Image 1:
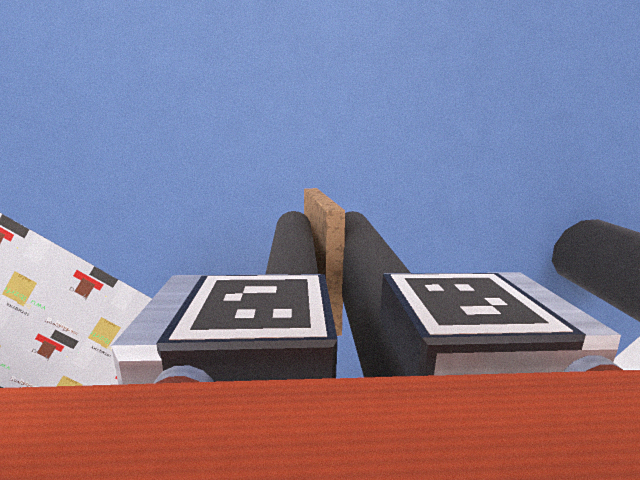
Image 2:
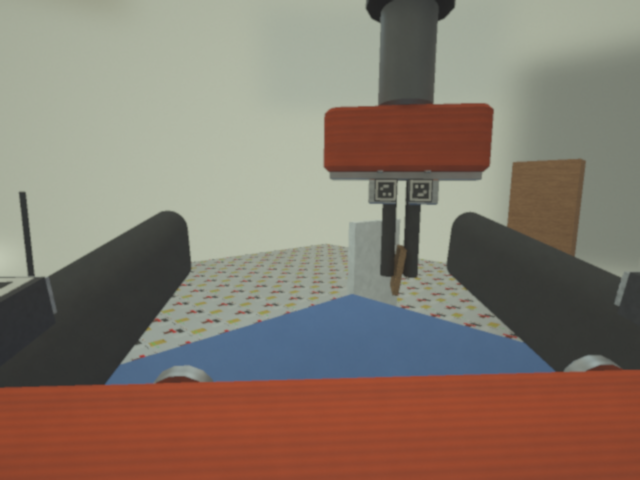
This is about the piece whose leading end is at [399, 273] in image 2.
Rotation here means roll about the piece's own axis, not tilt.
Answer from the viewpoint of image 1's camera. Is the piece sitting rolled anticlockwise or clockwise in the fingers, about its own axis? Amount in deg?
Anticlockwise, 8°
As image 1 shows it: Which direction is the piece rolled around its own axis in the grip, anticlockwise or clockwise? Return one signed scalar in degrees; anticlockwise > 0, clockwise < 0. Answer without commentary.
8
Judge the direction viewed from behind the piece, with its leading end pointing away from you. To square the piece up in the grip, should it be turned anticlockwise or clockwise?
Clockwise
